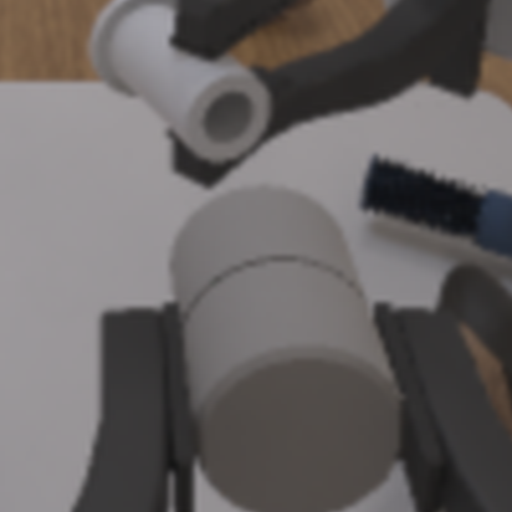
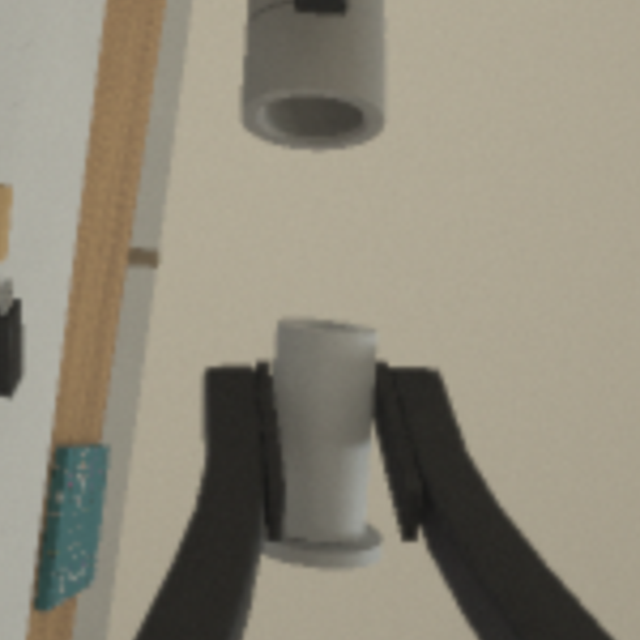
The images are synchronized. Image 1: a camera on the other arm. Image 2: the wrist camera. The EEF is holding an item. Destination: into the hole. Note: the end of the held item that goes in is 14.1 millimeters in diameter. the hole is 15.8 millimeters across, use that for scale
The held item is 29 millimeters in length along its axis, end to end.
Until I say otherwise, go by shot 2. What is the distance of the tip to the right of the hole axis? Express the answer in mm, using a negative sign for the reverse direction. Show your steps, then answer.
Tip at (327, 326), hole at (312, 121)
Gap along the axis ≈ 31.4 mm
Pushed straight in, it lands at (332, 122)
Its miss has a component of 20.1 px to the right
Scale that way ≈ 6.51 px/mm
Offset = 20.1 / 6.51 = 3.1 mm
So: 3.1

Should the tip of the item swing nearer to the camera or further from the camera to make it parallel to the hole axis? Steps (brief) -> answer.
If it were straight, the item would be seen about 75° from end-on
It's seen about 97° from end-on
Its rear end leans 97 - 75 = 22° further from the camera, so its tip points nearer to the camera
So: Further

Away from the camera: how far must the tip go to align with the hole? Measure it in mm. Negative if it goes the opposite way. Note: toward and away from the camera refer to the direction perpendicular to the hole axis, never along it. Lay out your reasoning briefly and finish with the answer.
Shot 2: tip at (327, 326), hole at (312, 121)
Shot 1: tip at (228, 117), hole at (258, 263)
Let g be the gap along the axis, d the offset away from shot 2's camera, and s the offset to the right in shot 2
s ≈ 3.1 mm
In shot 2 it looks 28.5 mm out along the axis: 0.9 g + 0.43 d = 28.5
In shot 1 it looks 0.7 mm across the axis (right is positive): -0.94 d + 0.34 s = 0.7
Solving: g = 31.5 mm, d = 0.4 mm
So: -0.4
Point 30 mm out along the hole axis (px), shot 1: (229, 140)
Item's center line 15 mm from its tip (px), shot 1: (181, 74)
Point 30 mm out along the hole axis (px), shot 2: (305, 314)
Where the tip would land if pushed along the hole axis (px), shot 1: (259, 241)
